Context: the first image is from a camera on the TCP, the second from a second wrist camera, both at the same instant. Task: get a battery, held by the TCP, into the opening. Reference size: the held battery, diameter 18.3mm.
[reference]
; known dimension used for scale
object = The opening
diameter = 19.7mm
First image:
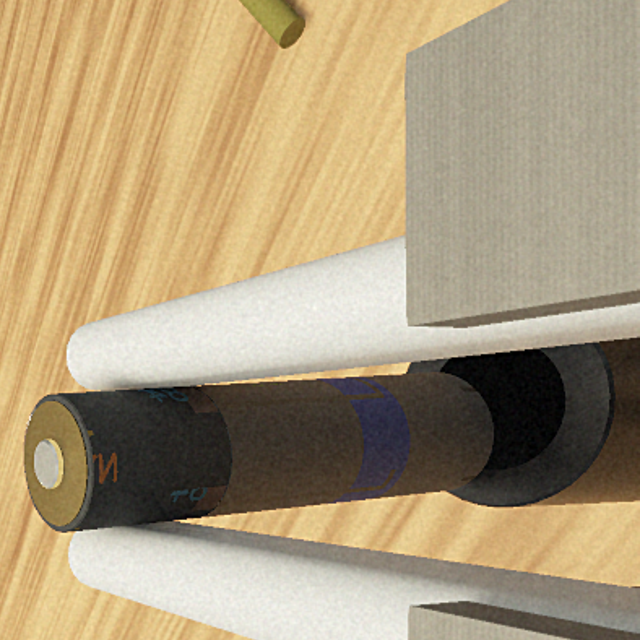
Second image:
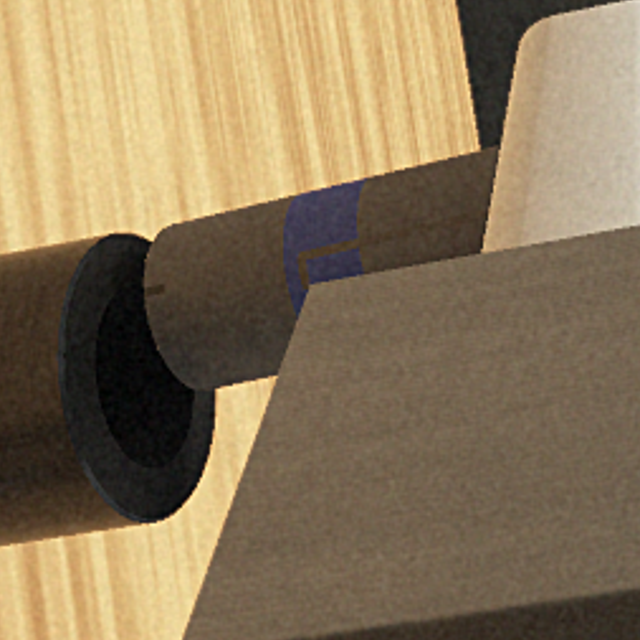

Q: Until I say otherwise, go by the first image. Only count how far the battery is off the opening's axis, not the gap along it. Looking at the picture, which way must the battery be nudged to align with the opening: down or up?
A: Up
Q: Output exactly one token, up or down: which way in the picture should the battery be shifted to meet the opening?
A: up
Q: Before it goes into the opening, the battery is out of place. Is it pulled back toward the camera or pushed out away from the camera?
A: Pushed out
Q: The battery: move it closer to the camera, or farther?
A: Closer
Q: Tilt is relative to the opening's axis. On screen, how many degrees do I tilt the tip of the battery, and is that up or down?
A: 3°, down
